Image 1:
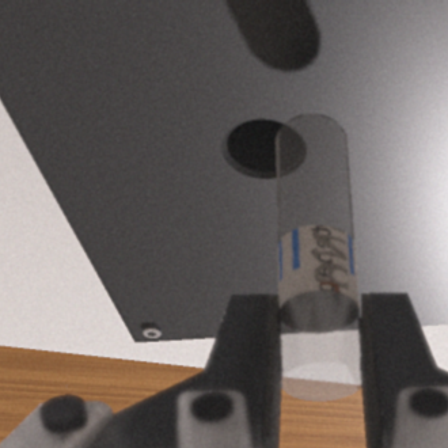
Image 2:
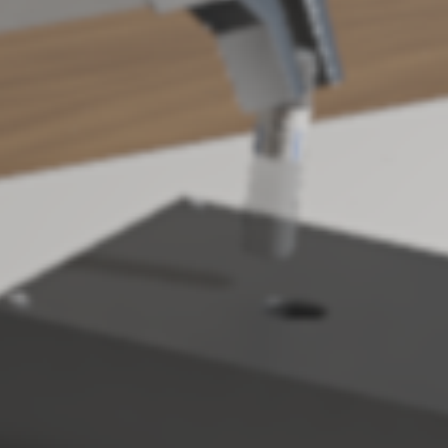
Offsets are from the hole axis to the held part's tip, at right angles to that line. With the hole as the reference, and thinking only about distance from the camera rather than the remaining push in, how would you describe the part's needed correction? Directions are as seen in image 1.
Further from the camera
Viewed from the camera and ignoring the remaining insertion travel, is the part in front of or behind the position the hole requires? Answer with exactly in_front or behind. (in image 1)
in_front
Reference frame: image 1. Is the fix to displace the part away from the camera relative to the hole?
Yes
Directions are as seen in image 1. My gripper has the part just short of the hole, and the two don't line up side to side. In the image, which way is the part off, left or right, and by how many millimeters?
Right, 7.6 mm
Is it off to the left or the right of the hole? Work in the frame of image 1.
right
